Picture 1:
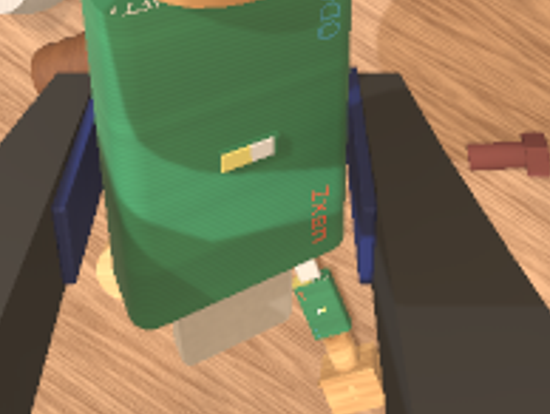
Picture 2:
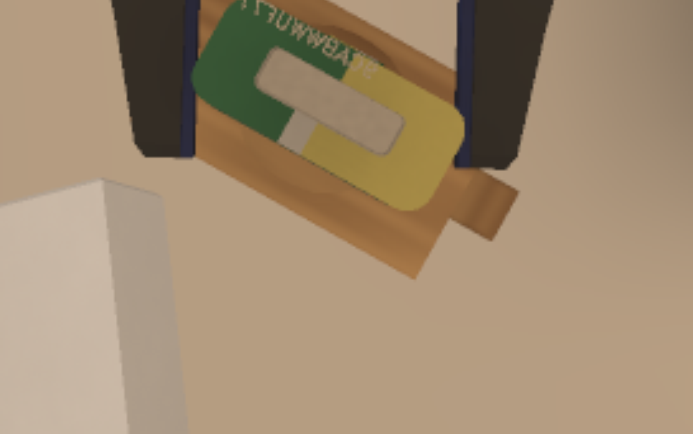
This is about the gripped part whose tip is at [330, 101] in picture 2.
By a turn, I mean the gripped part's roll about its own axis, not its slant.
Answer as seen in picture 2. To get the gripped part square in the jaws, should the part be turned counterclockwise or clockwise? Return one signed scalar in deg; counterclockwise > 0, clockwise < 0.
27

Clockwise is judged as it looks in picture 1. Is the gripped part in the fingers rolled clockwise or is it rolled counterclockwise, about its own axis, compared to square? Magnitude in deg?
Counterclockwise, 27°
